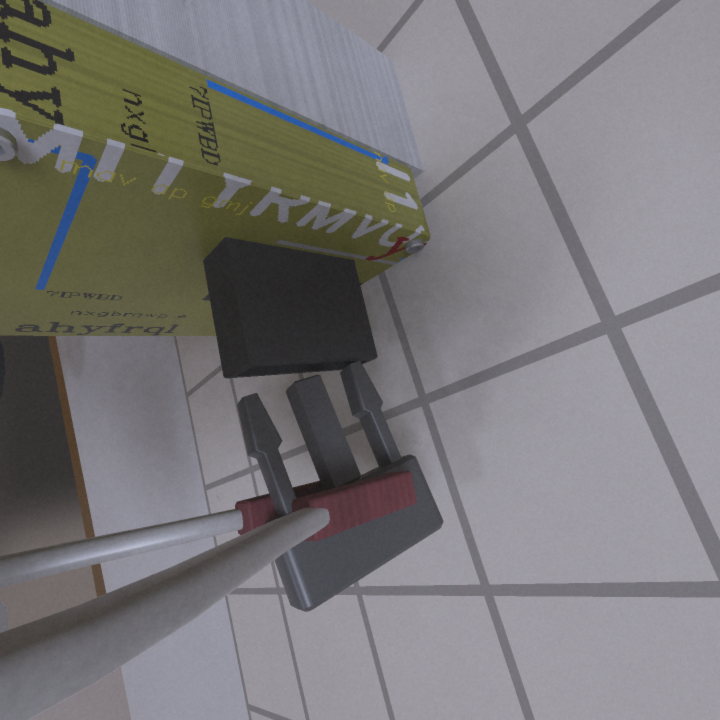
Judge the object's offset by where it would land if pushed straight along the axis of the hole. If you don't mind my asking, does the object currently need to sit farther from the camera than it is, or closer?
farther
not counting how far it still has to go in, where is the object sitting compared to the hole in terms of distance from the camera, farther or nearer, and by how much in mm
nearer, 3 mm
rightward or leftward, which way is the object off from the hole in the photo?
leftward
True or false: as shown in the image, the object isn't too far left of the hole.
False
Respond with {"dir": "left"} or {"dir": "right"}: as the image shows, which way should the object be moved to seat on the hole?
{"dir": "right"}
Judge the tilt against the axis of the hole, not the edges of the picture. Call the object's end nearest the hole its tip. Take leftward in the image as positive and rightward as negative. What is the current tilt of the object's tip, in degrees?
10°
